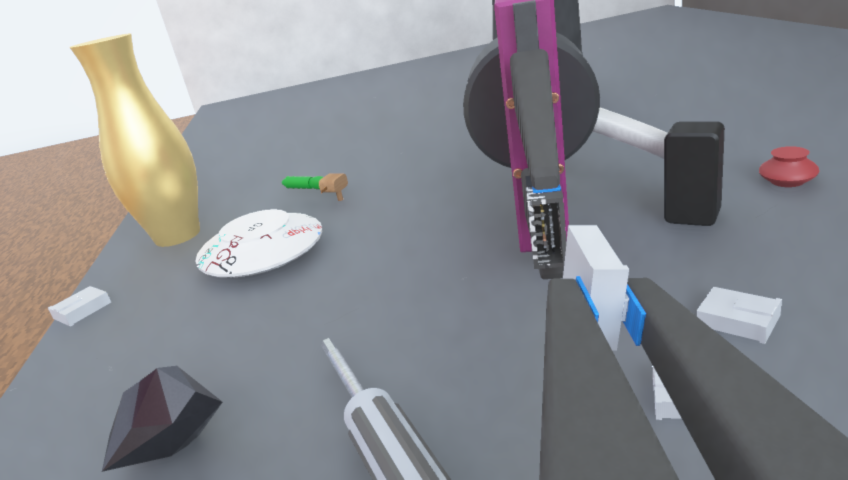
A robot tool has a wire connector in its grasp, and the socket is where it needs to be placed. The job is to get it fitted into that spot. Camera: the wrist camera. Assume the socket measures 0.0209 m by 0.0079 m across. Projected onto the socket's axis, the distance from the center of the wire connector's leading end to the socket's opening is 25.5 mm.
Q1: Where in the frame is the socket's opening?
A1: (548, 234)
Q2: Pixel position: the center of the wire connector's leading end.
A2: (578, 259)
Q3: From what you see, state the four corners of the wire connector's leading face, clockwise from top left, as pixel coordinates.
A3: (568, 225), (596, 224), (588, 292), (561, 292)
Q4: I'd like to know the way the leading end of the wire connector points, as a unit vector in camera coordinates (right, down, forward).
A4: [-0.01, -0.42, 0.91]
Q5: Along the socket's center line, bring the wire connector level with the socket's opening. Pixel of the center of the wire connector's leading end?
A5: (569, 221)
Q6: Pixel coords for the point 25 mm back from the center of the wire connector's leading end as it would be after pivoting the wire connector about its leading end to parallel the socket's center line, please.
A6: (589, 308)
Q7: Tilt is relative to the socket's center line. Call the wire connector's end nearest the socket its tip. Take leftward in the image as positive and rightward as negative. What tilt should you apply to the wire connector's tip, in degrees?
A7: -7°
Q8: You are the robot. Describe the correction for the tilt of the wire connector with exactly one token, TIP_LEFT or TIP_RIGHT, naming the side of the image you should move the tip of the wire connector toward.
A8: TIP_RIGHT
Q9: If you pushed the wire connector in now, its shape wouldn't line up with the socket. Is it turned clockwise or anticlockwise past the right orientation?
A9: It's turned clockwise past it.
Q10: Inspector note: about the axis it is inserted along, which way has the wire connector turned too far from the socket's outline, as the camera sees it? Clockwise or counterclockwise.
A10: clockwise
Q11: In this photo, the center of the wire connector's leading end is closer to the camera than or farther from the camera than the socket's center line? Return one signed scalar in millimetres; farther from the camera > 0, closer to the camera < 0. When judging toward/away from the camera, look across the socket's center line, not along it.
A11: -3
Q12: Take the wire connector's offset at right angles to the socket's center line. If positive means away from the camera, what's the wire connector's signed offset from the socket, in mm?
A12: -3 mm
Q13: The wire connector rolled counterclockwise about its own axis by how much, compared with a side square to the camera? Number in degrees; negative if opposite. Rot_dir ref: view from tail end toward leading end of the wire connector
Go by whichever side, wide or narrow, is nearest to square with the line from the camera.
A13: -30
